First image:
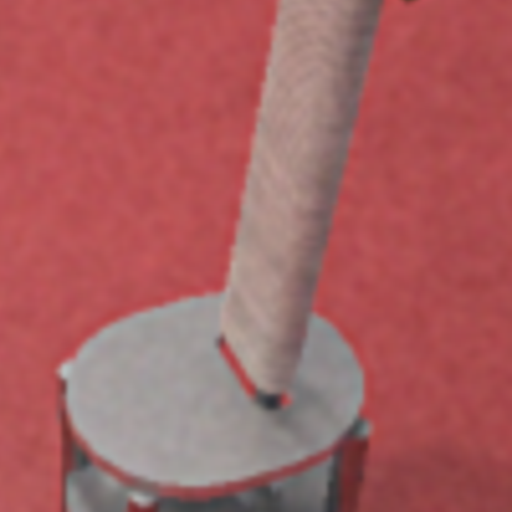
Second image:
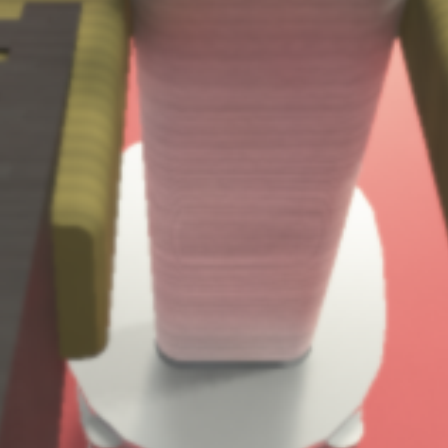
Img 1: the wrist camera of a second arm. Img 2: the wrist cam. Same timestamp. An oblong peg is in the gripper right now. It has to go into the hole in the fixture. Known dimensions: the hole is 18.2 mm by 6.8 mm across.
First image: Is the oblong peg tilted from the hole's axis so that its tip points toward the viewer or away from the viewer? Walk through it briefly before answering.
Tip at (255, 358)
50 mm back along its center line: (315, 72)
If it were straight, that would be at (284, 79)
The difference has a component of 10.4 px away from the viewer
At about 4.76 px/mm, that's 10.4 / 4.76 = 2.2 mm
Its tail end leans asin(2.2 / 50) = 3° that way, so its tip points toward the viewer
Final answer: toward
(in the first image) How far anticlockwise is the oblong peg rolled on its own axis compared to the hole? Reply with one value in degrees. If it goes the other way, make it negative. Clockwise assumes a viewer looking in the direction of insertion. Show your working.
Across its tip, its midline runs from (241, 361) to (270, 355)
Matched to the hole, that would run from (241, 361) to (270, 355)
So it's rolled about 0°
Final answer: 0
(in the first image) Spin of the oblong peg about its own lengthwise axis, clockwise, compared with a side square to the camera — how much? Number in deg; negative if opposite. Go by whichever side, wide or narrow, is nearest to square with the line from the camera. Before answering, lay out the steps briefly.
Across its tip, its midline runs from (241, 361) to (270, 355)
Square to the camera, that would run from (240, 355) to (271, 361)
So it's rolled about 33° anticlockwise
Final answer: -33
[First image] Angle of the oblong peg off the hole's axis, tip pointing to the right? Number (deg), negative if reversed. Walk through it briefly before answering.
Tip at (255, 358)
50 mm back along its center line: (315, 72)
If it were straight, that would be at (284, 79)
The difference has a component of 30.5 px to the right
At about 7.74 px/mm, that's 30.5 / 7.74 = 3.9 mm
Its tail end leans asin(3.9 / 50) = 4° that way, so its tip points to the left
Final answer: -4
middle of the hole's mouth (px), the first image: (255, 368)
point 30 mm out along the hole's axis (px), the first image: (270, 212)
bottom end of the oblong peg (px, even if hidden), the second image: (234, 336)
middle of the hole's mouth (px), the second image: (233, 342)
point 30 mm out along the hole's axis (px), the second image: (242, 231)
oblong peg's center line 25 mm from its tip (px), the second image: (241, 265)
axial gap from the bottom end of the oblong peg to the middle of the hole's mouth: 2.0 mm
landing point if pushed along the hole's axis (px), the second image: (234, 342)
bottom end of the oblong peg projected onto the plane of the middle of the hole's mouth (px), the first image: (255, 367)
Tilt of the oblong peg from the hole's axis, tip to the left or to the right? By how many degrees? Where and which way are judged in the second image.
0 degrees
